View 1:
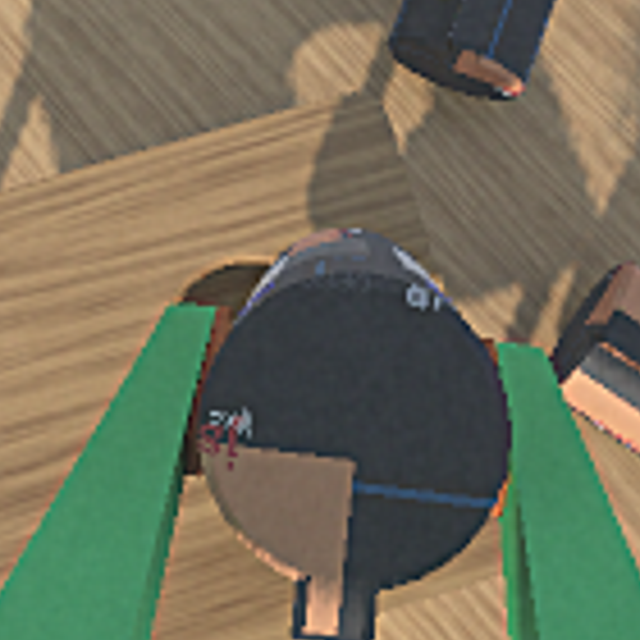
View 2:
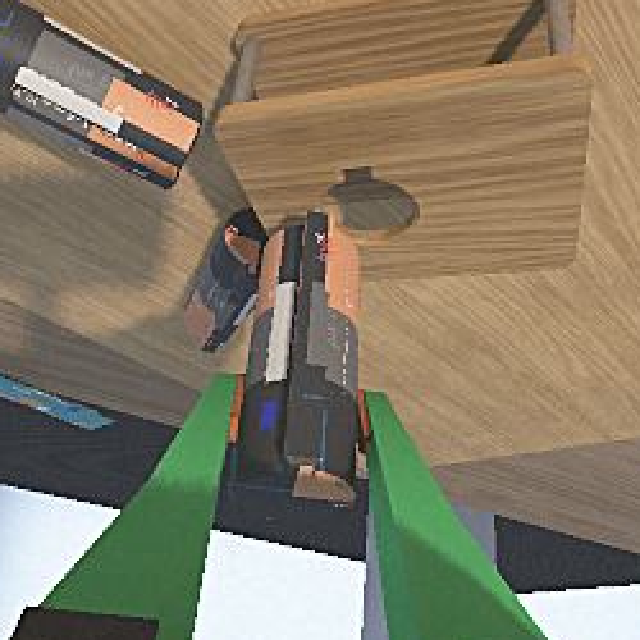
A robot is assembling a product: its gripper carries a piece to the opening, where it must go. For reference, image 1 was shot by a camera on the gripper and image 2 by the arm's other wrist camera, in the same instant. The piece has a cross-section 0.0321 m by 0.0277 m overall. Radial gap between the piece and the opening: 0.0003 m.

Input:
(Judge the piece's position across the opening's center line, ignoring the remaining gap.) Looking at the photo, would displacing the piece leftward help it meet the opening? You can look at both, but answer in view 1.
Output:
Yes
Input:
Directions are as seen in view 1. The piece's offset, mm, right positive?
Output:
14.8 mm
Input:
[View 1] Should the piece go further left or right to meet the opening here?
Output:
left
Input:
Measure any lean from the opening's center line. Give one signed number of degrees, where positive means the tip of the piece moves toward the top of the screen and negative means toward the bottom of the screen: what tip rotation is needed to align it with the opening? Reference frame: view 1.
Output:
-9.2
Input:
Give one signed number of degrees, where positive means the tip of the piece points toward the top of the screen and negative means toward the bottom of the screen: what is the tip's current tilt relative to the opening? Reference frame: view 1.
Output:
9.2
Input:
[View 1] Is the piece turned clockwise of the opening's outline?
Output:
Yes.
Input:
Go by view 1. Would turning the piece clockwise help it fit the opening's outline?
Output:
No.
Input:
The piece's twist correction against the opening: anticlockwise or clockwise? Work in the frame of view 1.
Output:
The twist correction is anticlockwise.
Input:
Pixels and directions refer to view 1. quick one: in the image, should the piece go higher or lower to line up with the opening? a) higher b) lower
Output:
b
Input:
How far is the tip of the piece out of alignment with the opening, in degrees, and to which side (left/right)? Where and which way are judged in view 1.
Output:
2.3 degrees, right
